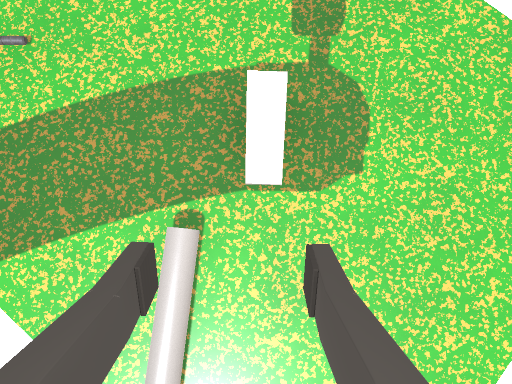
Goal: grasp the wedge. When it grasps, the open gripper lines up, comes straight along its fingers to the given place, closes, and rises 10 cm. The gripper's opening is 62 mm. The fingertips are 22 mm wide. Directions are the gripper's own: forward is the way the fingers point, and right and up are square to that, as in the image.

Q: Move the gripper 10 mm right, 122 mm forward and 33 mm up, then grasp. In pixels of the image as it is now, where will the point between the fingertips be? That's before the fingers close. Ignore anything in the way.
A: (255, 131)

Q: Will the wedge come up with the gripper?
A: Yes.

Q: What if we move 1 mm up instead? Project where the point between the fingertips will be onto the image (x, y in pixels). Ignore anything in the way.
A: (230, 264)

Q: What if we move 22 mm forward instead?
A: (233, 240)

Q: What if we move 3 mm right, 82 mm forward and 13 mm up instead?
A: (243, 175)

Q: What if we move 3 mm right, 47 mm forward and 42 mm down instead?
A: (242, 280)
